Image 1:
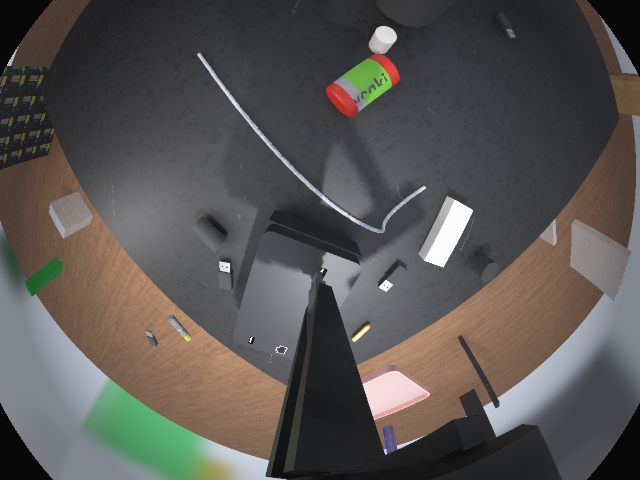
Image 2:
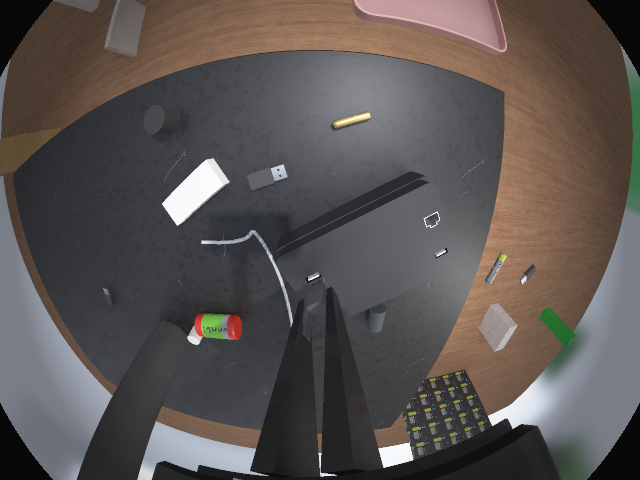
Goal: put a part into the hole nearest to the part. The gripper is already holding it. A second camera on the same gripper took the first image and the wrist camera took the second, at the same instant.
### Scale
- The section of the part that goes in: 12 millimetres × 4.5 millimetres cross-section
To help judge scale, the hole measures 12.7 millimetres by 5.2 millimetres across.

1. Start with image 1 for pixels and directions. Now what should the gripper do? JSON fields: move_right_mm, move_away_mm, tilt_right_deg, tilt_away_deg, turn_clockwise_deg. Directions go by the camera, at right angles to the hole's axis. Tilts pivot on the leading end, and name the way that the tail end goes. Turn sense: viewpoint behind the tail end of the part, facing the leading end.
{"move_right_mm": 4.0, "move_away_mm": -0.4, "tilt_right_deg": -1, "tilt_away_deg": -4, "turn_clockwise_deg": 0}
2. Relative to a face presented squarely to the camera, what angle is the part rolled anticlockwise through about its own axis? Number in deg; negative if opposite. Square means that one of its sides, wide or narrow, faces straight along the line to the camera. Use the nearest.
-24
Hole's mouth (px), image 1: (321, 274)
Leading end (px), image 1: (316, 277)
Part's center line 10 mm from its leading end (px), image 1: (316, 285)
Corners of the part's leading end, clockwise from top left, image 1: (316, 270), (322, 272), (316, 283), (310, 281)
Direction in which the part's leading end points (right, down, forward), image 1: [-0.04, -0.46, 0.89]
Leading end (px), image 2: (317, 281)
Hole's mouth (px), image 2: (313, 277)
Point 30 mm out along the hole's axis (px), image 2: (312, 301)
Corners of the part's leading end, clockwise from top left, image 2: (309, 282), (322, 275), (325, 280), (312, 286)
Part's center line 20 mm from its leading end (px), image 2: (318, 295)
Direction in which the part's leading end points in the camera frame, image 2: [-0.04, -0.34, 0.94]
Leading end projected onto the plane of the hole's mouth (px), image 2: (317, 279)
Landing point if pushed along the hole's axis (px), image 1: (316, 275)
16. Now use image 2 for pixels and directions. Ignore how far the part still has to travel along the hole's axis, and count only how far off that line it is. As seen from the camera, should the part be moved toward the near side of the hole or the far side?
near
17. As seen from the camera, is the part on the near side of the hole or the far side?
far
